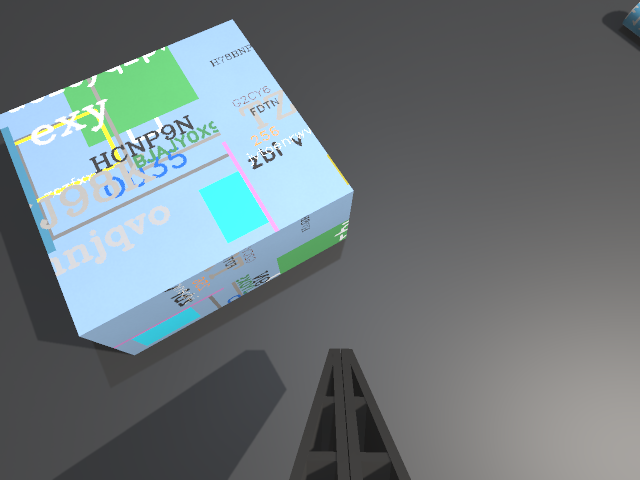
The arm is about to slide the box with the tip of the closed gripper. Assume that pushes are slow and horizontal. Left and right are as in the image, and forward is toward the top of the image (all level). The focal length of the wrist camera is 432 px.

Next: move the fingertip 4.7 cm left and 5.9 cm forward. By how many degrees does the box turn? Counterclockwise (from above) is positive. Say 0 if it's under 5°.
0
